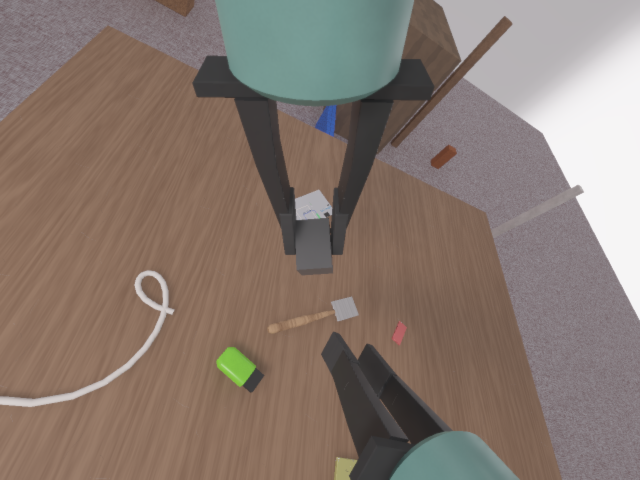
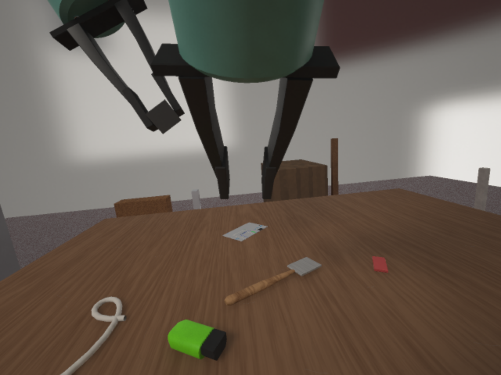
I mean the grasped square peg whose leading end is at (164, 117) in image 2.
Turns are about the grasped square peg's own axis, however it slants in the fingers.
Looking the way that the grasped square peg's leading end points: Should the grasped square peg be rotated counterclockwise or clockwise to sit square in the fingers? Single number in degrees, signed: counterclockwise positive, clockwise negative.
6
